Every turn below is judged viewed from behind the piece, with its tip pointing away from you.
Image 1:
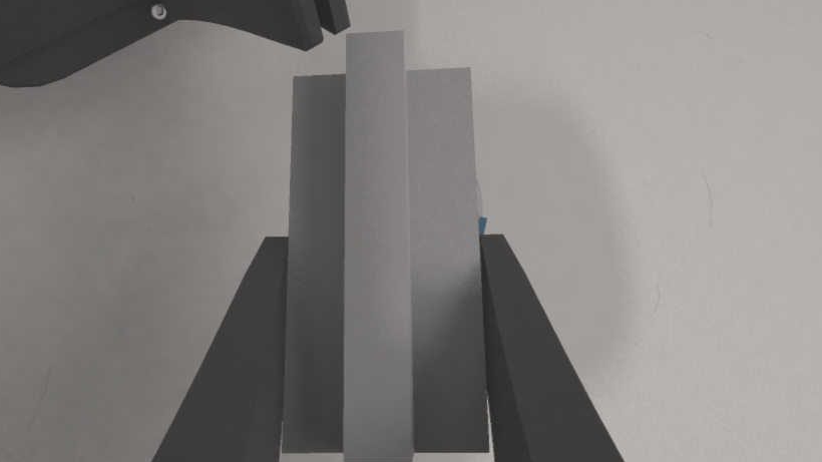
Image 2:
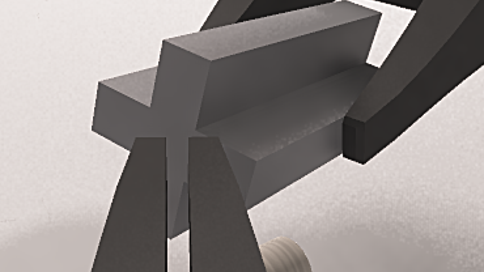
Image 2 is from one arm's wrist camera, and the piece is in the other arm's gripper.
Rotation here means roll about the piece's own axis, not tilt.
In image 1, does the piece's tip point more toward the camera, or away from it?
away
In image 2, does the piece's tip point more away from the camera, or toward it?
toward
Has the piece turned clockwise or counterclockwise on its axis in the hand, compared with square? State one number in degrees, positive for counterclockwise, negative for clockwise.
4.4
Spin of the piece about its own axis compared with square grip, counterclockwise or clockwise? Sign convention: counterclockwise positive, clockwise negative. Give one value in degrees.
4.4
